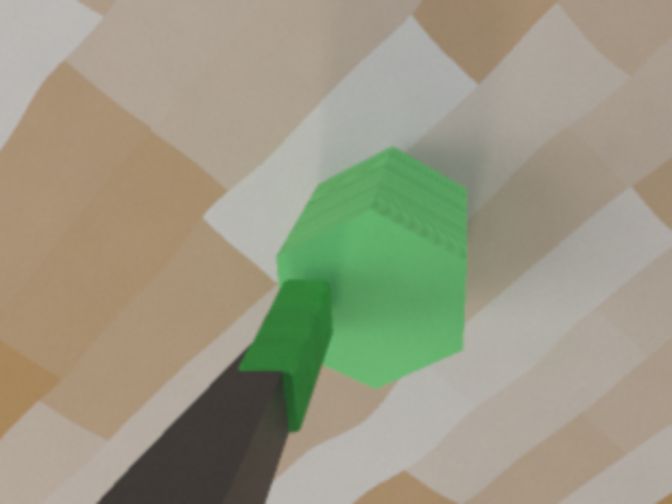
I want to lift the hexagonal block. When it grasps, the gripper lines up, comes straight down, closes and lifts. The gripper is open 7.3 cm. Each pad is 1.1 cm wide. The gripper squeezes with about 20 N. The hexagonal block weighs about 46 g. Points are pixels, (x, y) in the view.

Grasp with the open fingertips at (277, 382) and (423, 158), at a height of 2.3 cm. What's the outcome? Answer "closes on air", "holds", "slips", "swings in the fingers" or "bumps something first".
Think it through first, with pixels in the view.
Way in: clear.
The fingers overlap it by 1.6 cm from their tips.
Width at the pads: 3.9 cm
Once gripped, the pads press on it head-on.
Weight: about 46 g
Center of mass: (384, 259), 0.6 cm horizontally from the middle of where it's gripped
The pads can hold that.
Answer: holds
